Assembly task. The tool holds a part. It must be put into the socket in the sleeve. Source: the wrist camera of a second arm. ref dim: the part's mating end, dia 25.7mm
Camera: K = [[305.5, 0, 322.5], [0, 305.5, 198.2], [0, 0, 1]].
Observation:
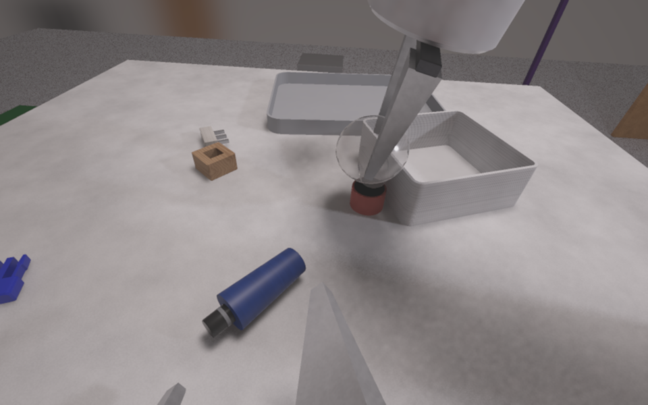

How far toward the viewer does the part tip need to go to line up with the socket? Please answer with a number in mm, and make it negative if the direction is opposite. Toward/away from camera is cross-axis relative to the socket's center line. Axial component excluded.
+7
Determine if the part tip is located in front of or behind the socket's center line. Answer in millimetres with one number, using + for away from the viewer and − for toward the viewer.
+7
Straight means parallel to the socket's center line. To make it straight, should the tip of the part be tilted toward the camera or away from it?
The tip should be tilted 19° toward the camera.
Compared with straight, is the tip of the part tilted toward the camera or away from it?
The tip is tilted 19° away from the camera.
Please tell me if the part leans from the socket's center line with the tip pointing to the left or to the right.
right
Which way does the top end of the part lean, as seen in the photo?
Left
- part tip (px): (374, 176)
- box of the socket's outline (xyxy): [354, 177, 384, 196]
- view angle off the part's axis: 37 degrees
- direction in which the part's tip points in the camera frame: [0.19, 0.55, 0.82]
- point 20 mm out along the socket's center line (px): (372, 168)
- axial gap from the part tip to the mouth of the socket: 7 mm
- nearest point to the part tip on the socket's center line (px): (370, 180)
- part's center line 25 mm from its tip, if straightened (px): (378, 152)
